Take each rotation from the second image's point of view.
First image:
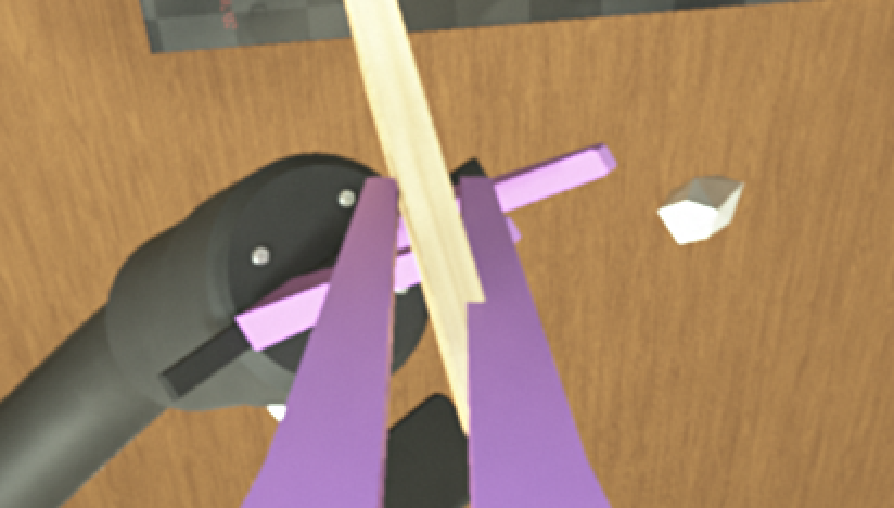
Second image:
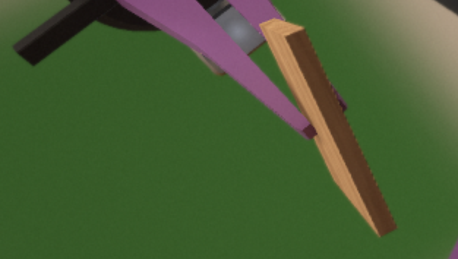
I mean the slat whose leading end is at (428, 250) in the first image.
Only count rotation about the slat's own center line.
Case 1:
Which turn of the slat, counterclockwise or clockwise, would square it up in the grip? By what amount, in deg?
Counterclockwise, 16°

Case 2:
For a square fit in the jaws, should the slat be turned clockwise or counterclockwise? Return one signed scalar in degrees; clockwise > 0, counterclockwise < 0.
-16

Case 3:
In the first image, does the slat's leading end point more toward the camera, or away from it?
Away
